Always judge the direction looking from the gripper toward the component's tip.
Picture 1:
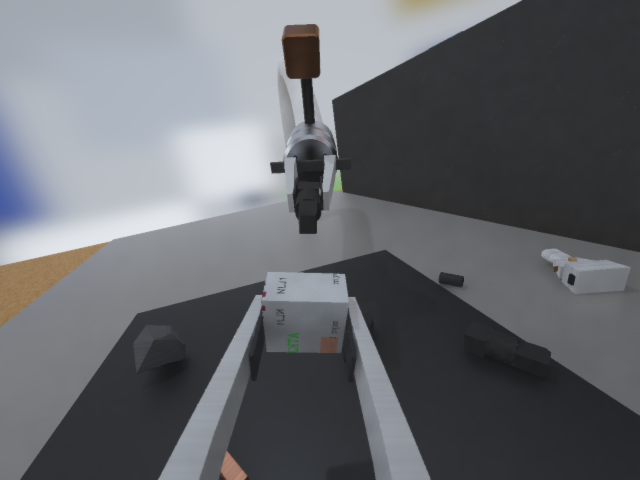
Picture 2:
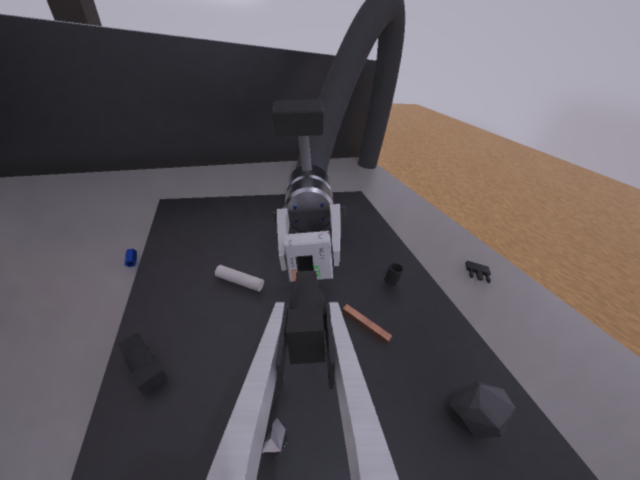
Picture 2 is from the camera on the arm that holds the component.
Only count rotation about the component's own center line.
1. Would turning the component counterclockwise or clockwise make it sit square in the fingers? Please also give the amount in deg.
4.2 degrees clockwise
